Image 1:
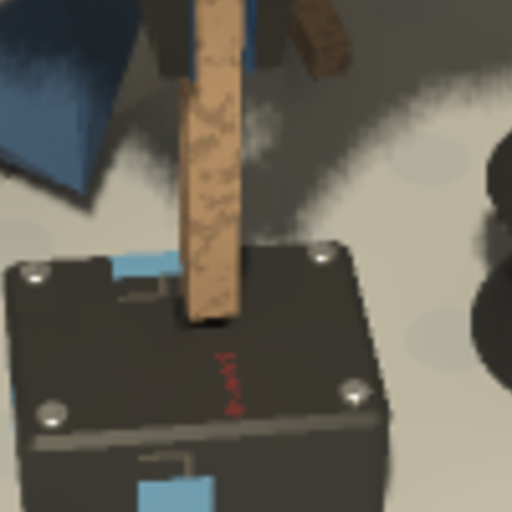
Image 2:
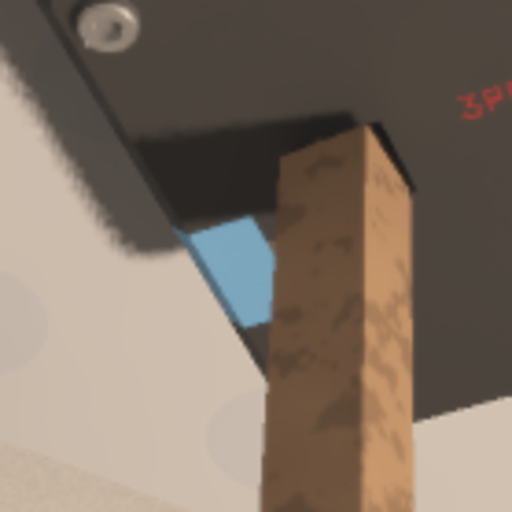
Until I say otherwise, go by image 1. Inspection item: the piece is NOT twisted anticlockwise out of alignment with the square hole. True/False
False
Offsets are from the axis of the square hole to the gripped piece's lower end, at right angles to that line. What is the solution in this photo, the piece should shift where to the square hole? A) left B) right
A
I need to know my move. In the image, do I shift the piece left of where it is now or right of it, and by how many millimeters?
Left of it, 1.5 mm
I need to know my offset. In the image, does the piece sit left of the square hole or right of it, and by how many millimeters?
Right of it, 1.5 mm
